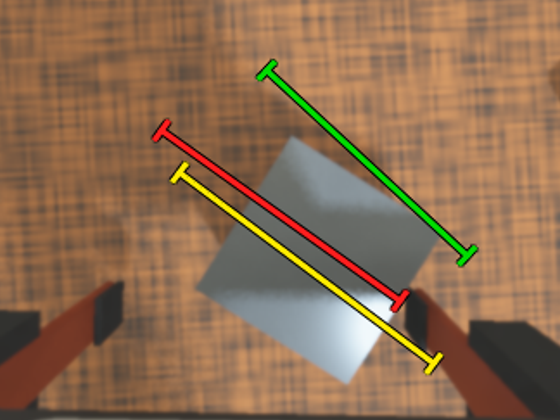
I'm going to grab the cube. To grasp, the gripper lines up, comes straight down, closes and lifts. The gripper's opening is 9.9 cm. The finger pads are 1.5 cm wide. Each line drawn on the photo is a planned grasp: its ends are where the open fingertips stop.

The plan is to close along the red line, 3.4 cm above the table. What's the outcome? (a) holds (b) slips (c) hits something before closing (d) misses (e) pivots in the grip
a
